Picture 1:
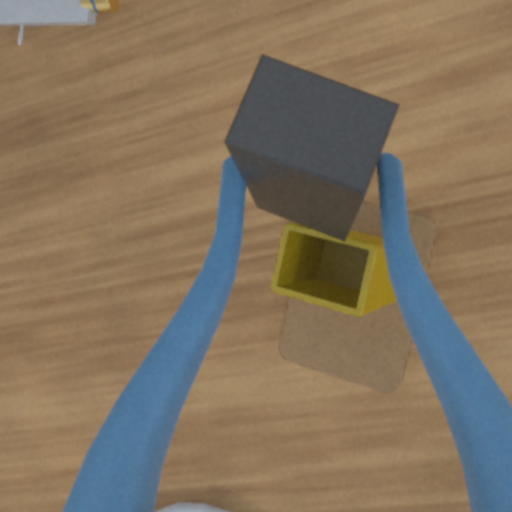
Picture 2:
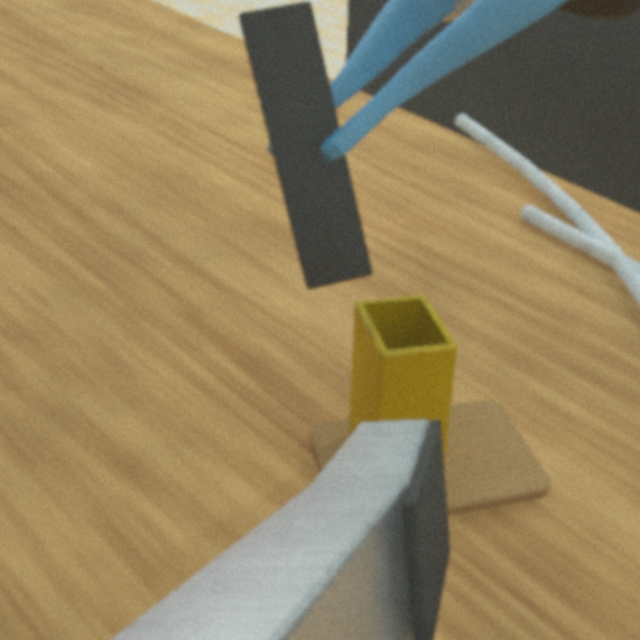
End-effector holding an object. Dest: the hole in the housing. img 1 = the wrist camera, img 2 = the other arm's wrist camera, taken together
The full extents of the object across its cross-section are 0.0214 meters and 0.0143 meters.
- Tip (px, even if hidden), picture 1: (312, 196)
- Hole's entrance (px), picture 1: (321, 268)
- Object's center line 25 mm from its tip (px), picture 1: (312, 172)
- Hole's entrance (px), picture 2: (404, 323)
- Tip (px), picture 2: (336, 272)
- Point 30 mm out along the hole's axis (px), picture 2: (413, 208)
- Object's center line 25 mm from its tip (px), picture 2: (309, 162)
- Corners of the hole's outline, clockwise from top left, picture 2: (362, 303), (420, 298), (449, 343), (387, 350)
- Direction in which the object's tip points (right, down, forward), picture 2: [0.17, 0.94, 0.29]
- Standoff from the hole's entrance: 16 mm
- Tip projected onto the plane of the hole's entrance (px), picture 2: (333, 332)
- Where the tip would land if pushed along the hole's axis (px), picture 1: (332, 200)
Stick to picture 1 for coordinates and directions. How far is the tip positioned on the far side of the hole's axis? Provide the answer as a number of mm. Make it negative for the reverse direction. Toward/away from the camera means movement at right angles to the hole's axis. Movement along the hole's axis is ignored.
-2
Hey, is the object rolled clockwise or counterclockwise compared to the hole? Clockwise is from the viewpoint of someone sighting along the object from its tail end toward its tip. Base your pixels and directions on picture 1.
Clockwise
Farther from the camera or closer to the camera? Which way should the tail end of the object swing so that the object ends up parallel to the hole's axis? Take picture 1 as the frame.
Farther
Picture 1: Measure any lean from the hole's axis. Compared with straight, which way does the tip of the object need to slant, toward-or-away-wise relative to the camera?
Toward the camera
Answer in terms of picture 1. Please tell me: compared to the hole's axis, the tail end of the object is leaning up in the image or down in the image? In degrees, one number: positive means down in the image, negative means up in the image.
-7
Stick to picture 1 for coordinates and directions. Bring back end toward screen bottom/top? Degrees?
Toward screen bottom, 7°
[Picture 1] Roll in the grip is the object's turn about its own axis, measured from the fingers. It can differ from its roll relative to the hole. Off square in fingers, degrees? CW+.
+21°
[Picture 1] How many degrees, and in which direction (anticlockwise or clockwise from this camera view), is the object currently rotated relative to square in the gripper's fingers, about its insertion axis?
21°, clockwise
